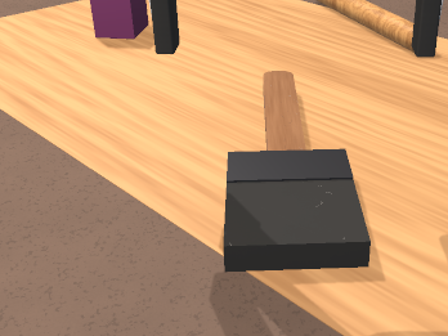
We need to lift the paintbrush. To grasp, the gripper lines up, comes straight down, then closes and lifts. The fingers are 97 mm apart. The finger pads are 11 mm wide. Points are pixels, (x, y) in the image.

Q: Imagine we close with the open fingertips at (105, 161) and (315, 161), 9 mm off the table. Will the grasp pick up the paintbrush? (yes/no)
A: no
